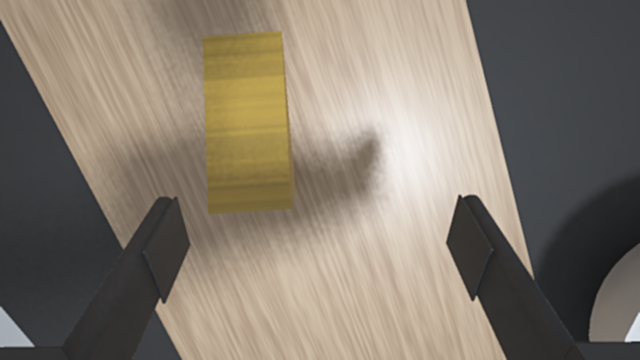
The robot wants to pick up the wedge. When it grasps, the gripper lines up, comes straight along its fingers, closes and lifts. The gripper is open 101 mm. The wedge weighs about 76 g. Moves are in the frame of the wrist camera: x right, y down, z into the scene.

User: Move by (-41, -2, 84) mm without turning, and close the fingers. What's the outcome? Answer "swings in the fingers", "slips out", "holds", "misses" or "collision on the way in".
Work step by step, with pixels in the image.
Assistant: Open fingertips: (171, 202) and (334, 201)
Their height above the table: 7 mm
Way in: clear.
The fingers overlap it by 26 mm from their tips.
Width at the pads: 44 mm
Once gripped, the pads press on it head-on.
Weight: about 76 g
Center of mass: (251, 142)
The pads can hold that.
Answer: holds

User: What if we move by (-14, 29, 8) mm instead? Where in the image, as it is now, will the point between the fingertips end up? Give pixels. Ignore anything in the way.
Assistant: (283, 289)

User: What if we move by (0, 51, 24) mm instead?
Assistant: (318, 328)

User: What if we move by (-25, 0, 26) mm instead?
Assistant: (263, 213)

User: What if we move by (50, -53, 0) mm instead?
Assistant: (450, 79)
